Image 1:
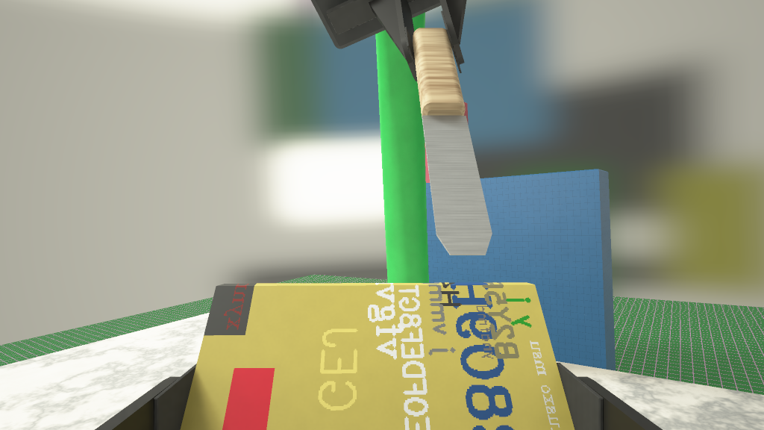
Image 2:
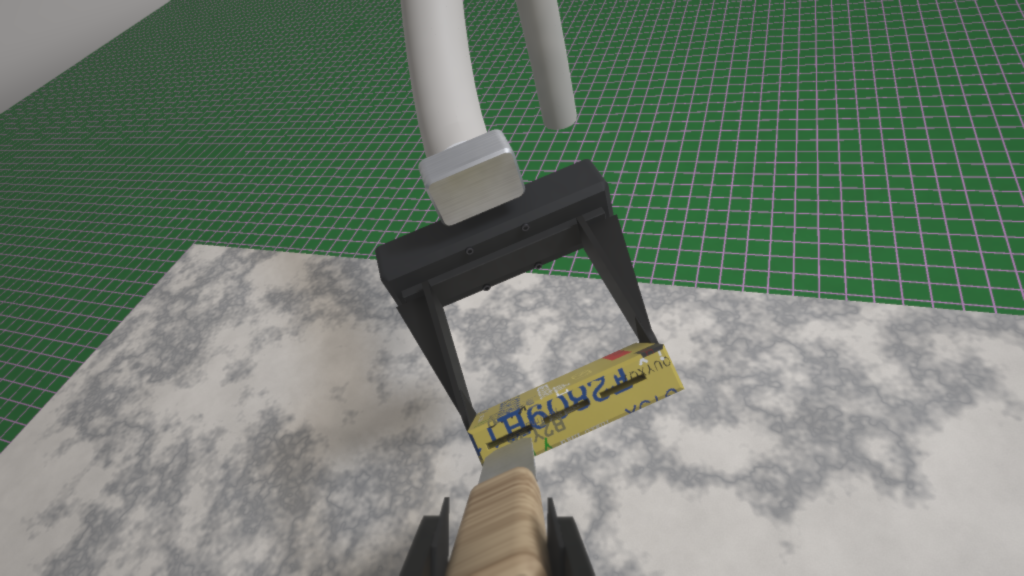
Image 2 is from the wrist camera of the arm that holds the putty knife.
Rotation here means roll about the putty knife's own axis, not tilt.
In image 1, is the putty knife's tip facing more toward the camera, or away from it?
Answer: Toward
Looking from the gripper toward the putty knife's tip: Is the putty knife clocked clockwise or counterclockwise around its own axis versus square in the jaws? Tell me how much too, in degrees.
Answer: 24.5° counterclockwise
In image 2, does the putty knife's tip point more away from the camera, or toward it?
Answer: Away
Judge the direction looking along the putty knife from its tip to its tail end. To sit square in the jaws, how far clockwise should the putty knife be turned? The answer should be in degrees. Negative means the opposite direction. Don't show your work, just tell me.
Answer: -24.5
